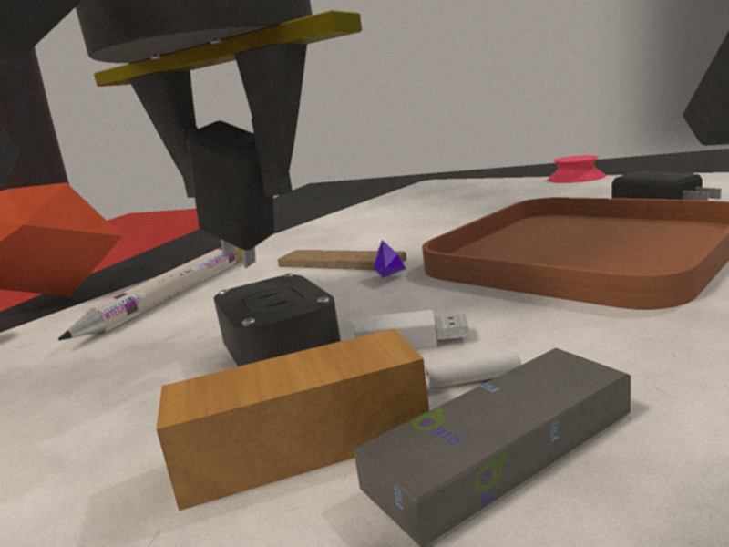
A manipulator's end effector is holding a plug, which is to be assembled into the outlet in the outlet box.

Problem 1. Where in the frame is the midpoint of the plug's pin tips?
[239, 259]
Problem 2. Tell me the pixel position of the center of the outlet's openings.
[272, 299]
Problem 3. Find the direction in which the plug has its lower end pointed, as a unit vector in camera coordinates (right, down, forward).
[-0.08, 0.78, 0.62]
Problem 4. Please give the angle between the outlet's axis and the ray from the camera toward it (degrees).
72 deg
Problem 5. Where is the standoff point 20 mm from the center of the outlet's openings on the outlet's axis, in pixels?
[263, 251]
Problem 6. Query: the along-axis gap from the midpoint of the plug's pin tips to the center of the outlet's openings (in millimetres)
9.4 mm
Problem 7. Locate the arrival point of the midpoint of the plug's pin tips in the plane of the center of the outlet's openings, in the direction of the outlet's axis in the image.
[243, 279]
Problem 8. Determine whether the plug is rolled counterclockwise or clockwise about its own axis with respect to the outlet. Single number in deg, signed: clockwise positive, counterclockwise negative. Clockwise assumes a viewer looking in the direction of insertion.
-31
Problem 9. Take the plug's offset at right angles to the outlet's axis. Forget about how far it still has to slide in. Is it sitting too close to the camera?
No
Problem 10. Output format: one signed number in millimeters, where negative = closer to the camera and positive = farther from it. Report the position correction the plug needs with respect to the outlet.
-37.7
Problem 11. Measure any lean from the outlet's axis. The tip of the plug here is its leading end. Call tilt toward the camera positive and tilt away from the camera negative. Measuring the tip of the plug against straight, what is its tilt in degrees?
-24°
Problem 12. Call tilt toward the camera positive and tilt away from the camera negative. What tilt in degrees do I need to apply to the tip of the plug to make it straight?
+24°
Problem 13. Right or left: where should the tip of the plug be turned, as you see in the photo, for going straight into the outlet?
right
